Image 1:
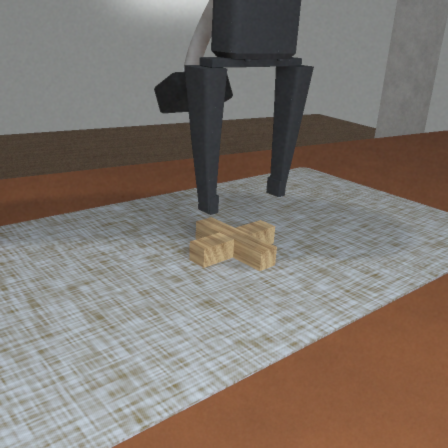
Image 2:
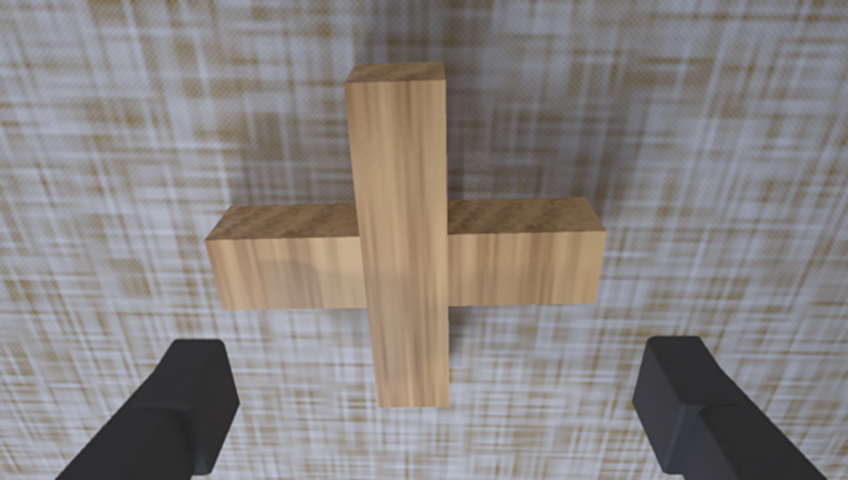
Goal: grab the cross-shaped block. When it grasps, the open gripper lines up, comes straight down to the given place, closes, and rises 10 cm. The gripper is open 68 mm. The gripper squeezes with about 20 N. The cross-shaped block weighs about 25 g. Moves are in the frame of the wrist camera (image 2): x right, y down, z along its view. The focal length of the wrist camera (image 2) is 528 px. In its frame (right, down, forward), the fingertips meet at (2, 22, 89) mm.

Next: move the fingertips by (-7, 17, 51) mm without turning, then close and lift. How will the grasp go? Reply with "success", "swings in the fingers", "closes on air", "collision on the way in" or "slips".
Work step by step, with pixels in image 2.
Open fingertips: (277, 389) and (534, 388)
Their height above the table: 8 mm
Way in: clear.
The fingers overlap it by 8 mm from their tips.
Width at the pads: 17 mm
Once gripped, the pads press on it head-on.
Weight: about 25 g
Center of mass: (406, 252), 39 mm horizontally from the middle of where it's gripped
The pads can hold that.
Answer: success

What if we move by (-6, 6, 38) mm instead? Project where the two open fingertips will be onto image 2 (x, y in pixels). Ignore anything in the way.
(266, 359) and (550, 357)
